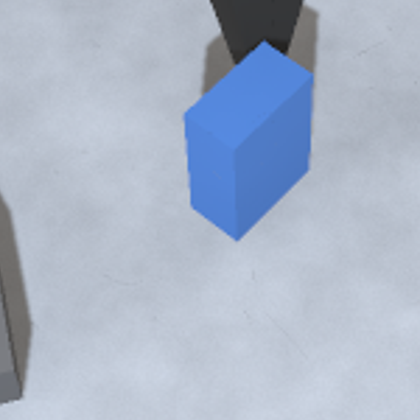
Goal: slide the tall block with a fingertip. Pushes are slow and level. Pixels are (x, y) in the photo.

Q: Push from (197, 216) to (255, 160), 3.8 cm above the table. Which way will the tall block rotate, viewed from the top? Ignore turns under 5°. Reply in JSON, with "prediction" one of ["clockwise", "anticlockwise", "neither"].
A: {"prediction": "anticlockwise"}
